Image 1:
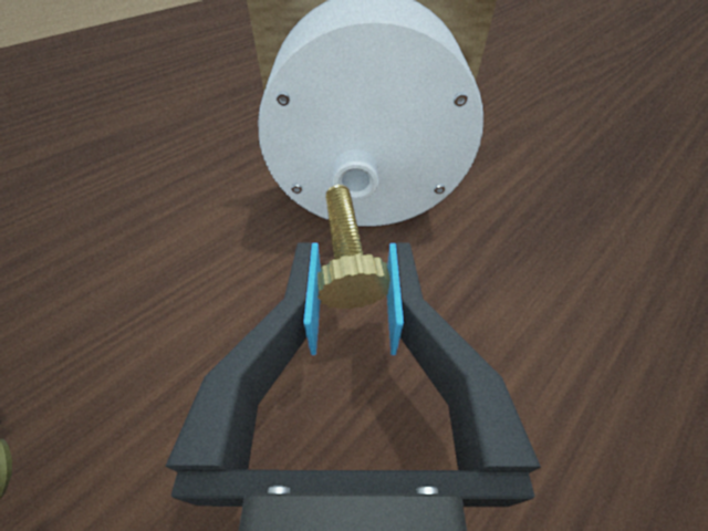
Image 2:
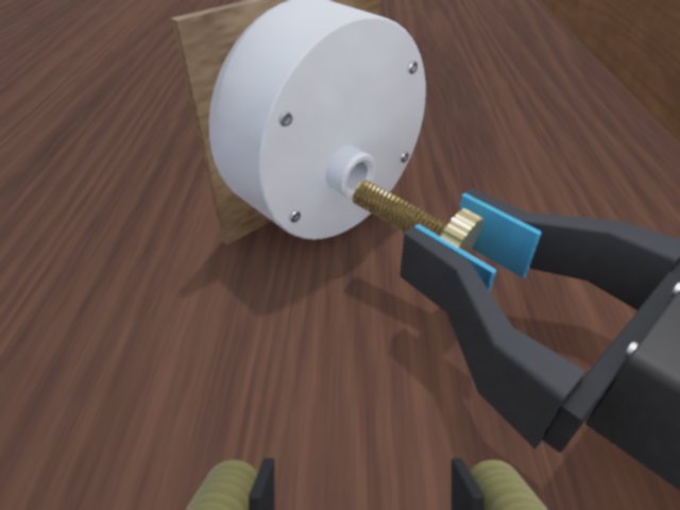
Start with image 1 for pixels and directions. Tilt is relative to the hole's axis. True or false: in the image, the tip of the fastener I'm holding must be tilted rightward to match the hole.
True
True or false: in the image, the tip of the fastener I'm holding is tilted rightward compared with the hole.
False
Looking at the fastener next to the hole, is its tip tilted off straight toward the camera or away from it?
Its tip is tilted off toward the camera.
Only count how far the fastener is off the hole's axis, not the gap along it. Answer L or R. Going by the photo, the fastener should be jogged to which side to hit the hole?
R
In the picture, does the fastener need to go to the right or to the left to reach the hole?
It needs to go to the right.
